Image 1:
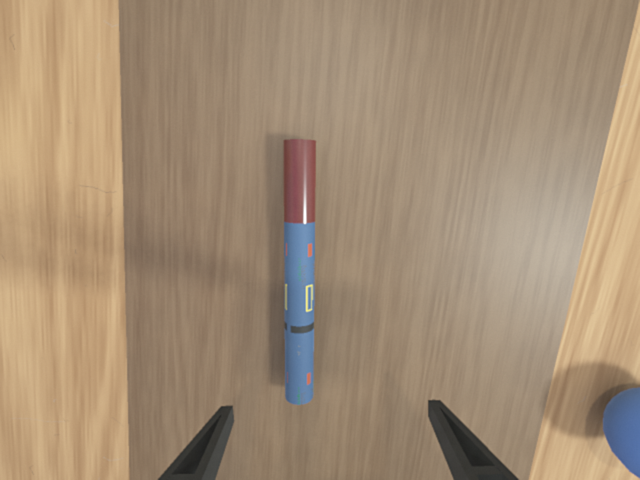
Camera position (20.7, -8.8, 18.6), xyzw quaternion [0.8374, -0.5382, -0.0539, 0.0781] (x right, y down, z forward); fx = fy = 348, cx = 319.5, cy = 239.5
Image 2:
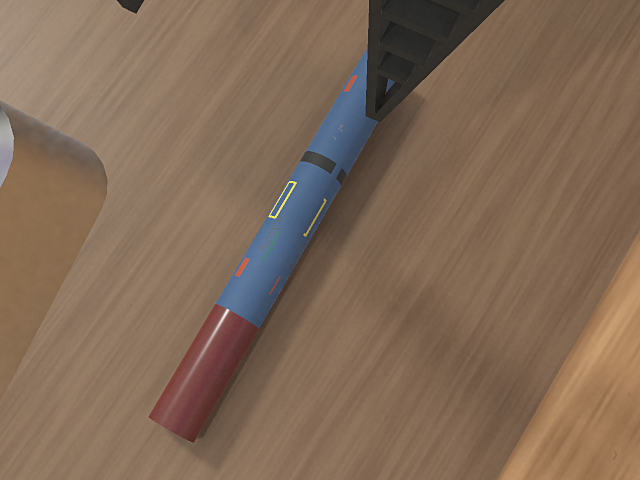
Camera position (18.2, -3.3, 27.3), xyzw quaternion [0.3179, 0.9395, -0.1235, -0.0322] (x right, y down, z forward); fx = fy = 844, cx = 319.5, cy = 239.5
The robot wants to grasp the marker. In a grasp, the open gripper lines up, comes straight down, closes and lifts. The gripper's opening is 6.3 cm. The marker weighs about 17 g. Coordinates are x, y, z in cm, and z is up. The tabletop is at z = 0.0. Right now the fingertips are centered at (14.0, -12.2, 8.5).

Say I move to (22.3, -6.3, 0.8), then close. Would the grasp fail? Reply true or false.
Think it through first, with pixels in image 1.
Open fingertips: (225, 123) and (354, 118)
Their height above the table: 0.8 cm
Way in: clear.
Between the pads: nothing. They close 0.6 cm to the side of it.
Answer: true

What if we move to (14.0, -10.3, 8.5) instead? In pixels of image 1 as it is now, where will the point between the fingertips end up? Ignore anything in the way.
(275, 388)

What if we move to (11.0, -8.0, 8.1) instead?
(182, 425)

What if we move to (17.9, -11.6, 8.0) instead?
(364, 292)
